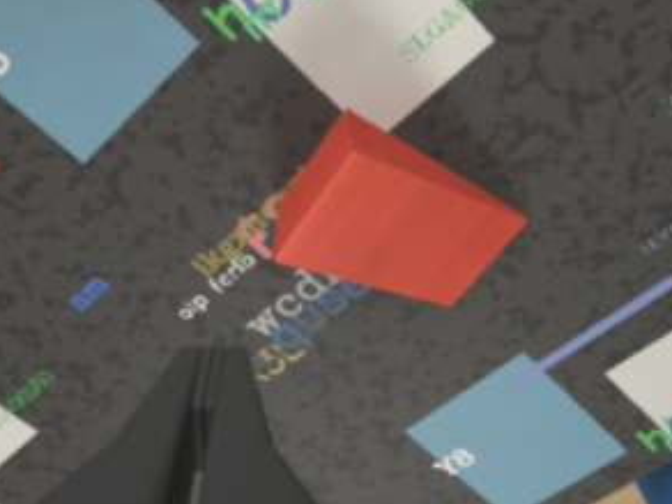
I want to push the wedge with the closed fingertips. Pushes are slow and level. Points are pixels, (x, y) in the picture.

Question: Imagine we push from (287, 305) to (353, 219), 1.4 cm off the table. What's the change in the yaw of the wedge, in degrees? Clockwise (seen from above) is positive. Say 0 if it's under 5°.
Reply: 15

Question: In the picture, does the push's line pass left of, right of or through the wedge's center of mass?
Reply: Left of it

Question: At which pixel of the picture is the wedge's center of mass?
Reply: (379, 213)

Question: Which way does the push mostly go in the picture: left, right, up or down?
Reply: up
